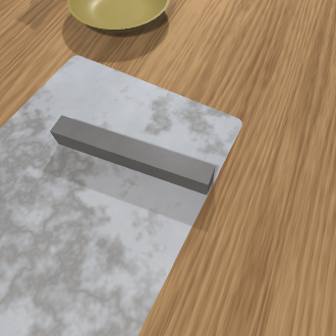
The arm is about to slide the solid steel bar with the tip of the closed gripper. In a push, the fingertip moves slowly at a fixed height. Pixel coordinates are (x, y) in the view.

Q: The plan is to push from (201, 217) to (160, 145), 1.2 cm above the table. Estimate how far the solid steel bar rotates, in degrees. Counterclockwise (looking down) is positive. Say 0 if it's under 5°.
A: 27

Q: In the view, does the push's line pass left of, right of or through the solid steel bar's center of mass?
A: Right of it

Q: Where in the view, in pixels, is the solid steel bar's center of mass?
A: (132, 154)

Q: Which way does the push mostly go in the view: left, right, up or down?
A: up
